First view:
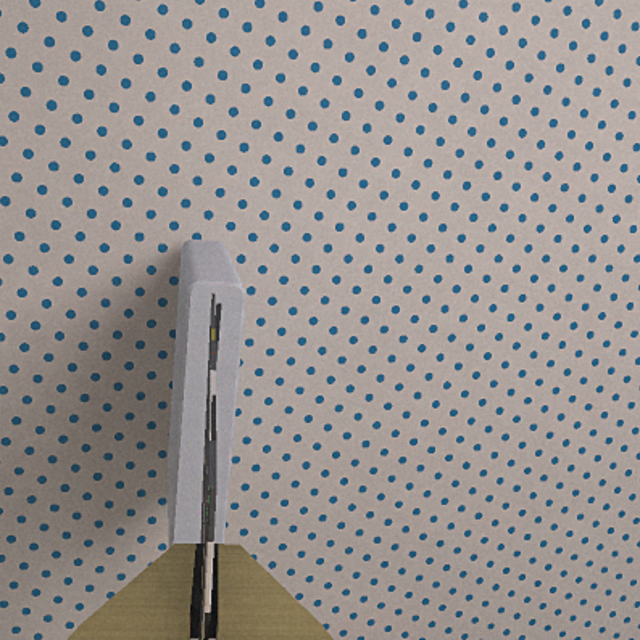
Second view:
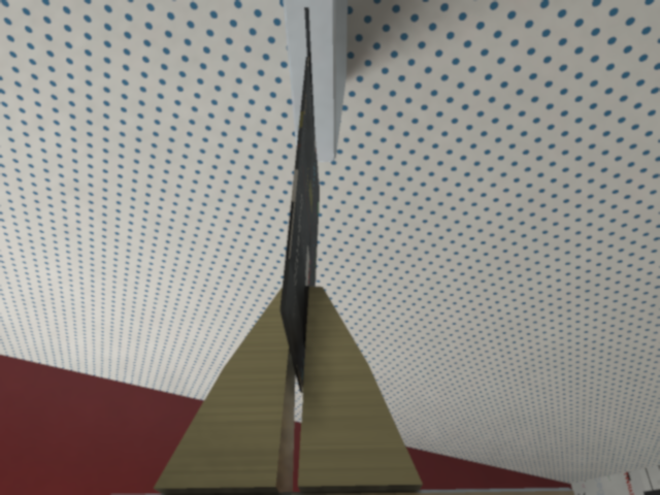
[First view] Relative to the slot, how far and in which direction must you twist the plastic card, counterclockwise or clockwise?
Twist it 2° clockwise.

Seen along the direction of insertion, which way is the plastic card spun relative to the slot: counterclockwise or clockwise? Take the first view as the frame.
It's spun counterclockwise.

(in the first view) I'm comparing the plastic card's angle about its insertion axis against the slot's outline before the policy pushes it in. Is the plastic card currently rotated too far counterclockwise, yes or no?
Yes.

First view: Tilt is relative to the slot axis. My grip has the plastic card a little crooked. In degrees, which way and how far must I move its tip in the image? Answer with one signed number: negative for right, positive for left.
4°

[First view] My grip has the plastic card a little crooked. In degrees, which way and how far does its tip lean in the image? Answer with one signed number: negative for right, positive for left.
-4°

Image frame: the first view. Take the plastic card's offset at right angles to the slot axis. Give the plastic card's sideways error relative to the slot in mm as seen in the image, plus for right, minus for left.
-0.8 mm

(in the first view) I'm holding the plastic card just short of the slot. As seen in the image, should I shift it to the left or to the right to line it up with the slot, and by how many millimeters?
To the right, 0.8 mm

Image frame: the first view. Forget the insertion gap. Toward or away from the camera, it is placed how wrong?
Too much toward the camera

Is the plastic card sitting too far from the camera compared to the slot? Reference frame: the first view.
No
